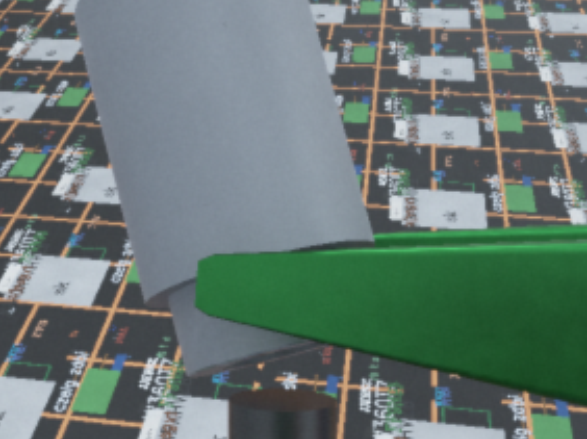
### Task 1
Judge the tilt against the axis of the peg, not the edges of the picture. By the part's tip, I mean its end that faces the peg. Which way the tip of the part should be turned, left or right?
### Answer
It should be turned to the left.
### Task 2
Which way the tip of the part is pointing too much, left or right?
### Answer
It points too much to the right.
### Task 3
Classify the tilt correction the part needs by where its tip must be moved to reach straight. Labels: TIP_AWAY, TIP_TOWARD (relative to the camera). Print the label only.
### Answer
TIP_AWAY
